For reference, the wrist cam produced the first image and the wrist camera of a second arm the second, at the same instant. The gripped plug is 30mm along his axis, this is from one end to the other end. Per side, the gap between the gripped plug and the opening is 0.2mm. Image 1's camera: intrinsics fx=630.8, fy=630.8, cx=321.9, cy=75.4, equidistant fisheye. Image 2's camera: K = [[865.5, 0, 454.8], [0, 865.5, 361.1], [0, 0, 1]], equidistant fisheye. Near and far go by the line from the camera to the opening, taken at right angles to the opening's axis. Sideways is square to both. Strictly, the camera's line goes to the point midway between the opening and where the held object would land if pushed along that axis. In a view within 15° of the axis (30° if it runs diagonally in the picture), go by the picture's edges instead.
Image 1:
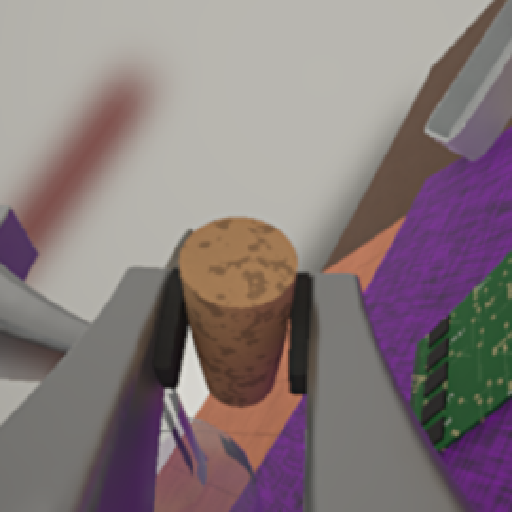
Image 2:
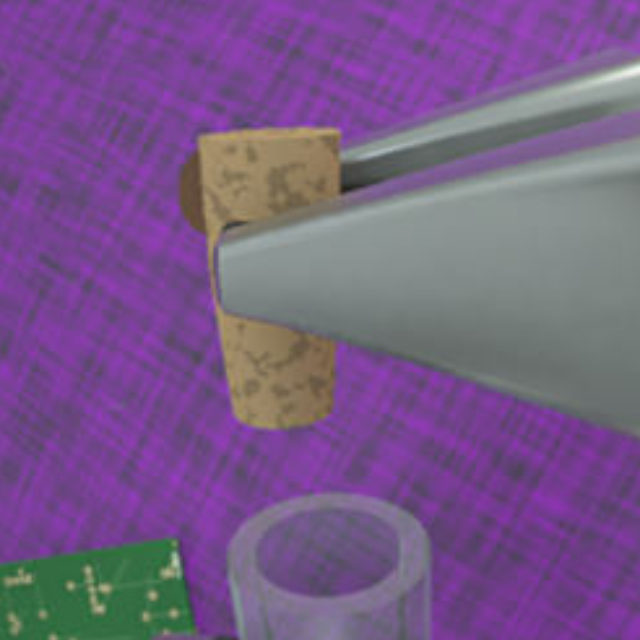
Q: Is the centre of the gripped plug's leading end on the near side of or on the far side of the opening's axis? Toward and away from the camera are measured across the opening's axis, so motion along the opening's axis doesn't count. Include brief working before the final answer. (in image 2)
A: Image 2: tip at (283, 408), opening at (328, 549)
Image 1: tip at (239, 376), opening at (122, 406)
Let g be the gap along the axis, d the offset away from image 2's camera, and s the offset to the right in image 2
s ≈ -3.3 mm
In image 2 it looks 15.6 mm out along the axis: 0.8 g + 0.6 d + 0.02 s = 15.6
In image 1 it looks 18.4 mm across the axis (right is positive): 0.85 d - 0.53 s = 18.4
Solving: g = 4.9 mm, d = 19.6 mm
So: far side

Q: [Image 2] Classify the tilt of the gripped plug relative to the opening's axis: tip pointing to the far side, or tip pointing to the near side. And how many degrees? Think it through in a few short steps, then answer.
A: If it were straight, the gripped plug would be seen about 63° from end-on
It's seen about 68° from end-on
Its rear end leans 68 - 63 = 5° to the far side, so its tip points to the near side
So: near side, 5 deg
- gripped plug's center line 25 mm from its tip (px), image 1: (238, 282)
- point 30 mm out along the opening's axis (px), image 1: (67, 299)
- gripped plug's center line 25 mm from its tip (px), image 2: (270, 178)
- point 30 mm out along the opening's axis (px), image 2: (308, 233)
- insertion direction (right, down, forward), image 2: [-0.01, 0.91, 0.42]
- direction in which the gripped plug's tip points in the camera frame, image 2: [0.00, 0.94, 0.33]
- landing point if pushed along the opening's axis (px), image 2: (287, 446)
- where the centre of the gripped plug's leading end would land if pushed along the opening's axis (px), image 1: (242, 390)
